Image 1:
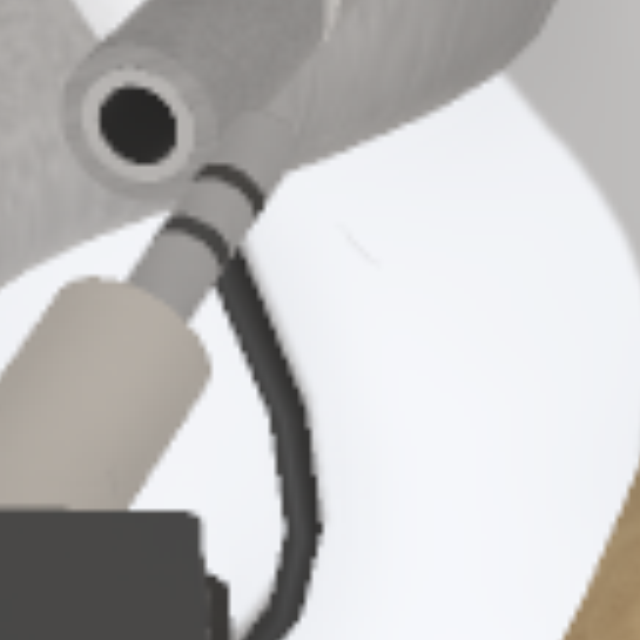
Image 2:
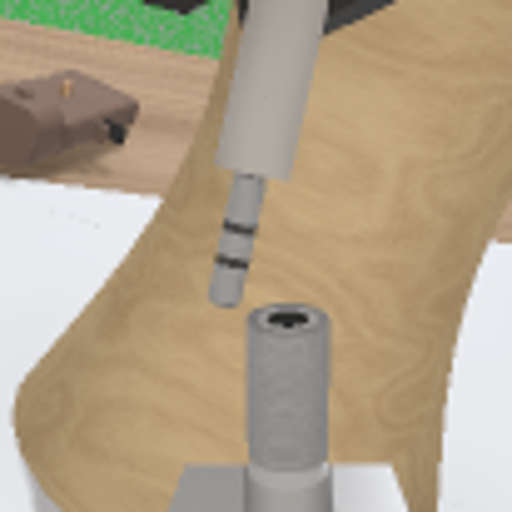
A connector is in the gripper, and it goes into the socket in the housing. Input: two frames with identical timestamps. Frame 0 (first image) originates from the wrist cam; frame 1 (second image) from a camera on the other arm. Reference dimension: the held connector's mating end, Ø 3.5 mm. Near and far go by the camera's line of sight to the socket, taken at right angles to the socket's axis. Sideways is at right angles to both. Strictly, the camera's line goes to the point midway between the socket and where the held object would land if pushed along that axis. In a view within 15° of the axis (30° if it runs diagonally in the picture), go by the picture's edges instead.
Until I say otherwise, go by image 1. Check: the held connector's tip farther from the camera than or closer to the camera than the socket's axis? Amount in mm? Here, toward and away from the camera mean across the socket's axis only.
5.1 mm closer
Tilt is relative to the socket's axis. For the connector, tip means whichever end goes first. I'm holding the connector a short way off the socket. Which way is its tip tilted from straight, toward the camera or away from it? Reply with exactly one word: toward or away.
toward
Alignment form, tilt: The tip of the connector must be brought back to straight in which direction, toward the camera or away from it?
The tip must be brought back 17° away from the camera.
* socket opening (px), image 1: (137, 125)
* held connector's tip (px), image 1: (269, 131)
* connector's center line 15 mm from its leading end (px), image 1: (120, 356)
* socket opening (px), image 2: (287, 319)
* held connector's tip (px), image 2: (222, 305)
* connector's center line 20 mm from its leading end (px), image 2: (264, 114)
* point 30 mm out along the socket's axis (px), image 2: (286, 24)
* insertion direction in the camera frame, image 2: [0.00, 0.96, 0.28]
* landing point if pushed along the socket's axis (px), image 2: (222, 309)
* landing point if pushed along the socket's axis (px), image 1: (273, 126)
